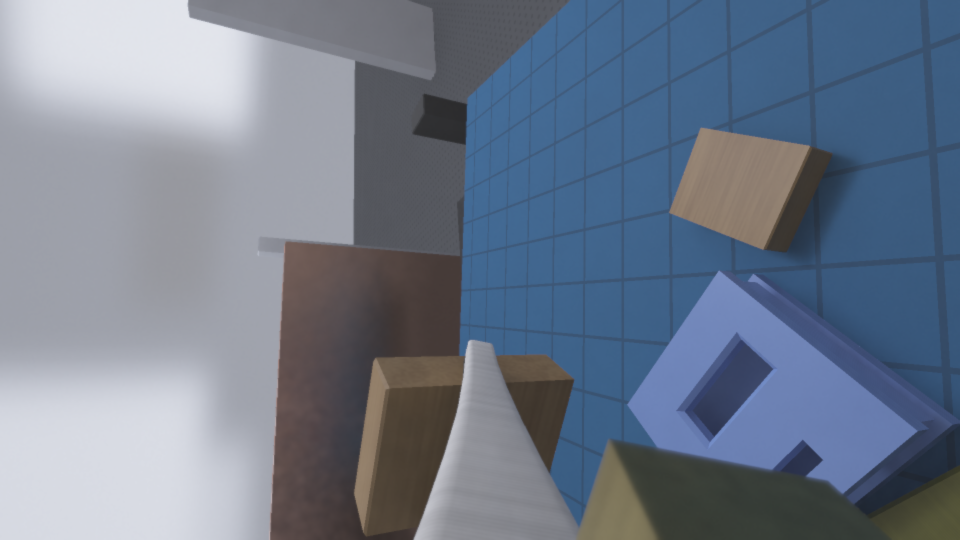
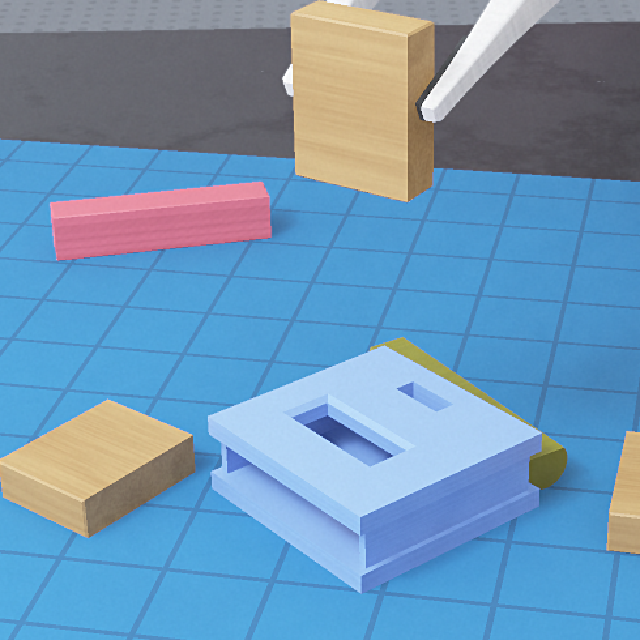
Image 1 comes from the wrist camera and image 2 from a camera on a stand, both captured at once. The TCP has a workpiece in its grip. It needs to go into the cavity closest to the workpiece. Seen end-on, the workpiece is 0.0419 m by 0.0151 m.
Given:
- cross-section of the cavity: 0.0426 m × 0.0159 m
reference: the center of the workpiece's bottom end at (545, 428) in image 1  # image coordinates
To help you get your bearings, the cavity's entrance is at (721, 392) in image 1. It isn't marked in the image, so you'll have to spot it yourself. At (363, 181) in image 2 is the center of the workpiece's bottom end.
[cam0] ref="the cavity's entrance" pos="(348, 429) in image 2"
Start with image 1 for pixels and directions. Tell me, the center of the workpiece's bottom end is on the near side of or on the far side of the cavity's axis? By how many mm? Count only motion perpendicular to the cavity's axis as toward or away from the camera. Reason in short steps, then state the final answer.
Image 1: leading end at (545, 428), cavity at (721, 392)
Image 2: leading end at (363, 181), cavity at (348, 429)
Let g be the gap along the axis, d the offset away from image 1's camera, and s the offset downward in image 1
s ≈ 6.5 mm
In image 1 it looks 49.9 mm out along the axis: 0.6 g + 0.8 d - 0.02 s = 49.9
In image 2 it looks 77.8 mm out along the axis: 0.86 g - 0.51 d + 0.02 s = 77.8
Solving: g = 88.2 mm, d = -3.6 mm
Answer: near side, 3.6 mm

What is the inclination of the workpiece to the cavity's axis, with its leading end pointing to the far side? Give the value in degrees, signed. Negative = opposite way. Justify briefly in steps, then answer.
If it were straight, the workpiece would be seen about 56° from end-on
It's seen about 56° from end-on
Its back end leans 56 - 56 = 0°
Answer: 0

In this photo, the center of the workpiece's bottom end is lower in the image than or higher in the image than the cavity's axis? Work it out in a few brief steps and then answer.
Leading end at (545, 428), cavity at (721, 392)
Gap along the axis ≈ 88.0 mm
Pushed straight in, it lands at (734, 408)
Its miss has a component of 17.5 px toward the bottom of the picture
Scale that way ≈ 2.7 px/mm
Offset = 17.5 / 2.7 = 6.5 mm
Answer: lower

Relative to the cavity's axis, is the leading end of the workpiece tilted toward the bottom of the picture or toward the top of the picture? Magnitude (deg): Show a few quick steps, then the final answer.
Leading end at (545, 428)
50 mm back along its center line: (383, 444)
If it were straight, that would be at (383, 444)
The difference has a component of 0.0 px toward the bottom of the picture
At about 4.13 px/mm, that's 0.0 / 4.13 = 0.0 mm
Its back end leans asin(0.0 / 50) = 0° that way
Answer: 0°

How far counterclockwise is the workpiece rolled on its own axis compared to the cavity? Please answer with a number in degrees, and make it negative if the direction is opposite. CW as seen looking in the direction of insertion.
18

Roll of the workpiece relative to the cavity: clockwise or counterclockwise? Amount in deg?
counterclockwise, 18°
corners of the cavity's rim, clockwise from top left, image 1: (737, 339), (770, 369), (706, 442), (681, 411)
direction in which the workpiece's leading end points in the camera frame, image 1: [0.90, 0.06, 0.44]
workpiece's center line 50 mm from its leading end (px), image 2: (361, 29)
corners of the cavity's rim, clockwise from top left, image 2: (290, 412), (327, 397), (407, 446), (370, 462)
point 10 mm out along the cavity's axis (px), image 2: (347, 403)
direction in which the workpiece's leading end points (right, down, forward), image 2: [0.01, 0.88, 0.47]
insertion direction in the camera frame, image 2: [0.01, 0.88, 0.47]
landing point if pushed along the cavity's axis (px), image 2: (366, 422)

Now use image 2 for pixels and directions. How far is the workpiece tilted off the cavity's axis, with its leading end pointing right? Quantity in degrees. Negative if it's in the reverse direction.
0

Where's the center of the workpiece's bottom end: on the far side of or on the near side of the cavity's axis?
far side

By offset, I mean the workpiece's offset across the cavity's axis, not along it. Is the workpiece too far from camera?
Yes
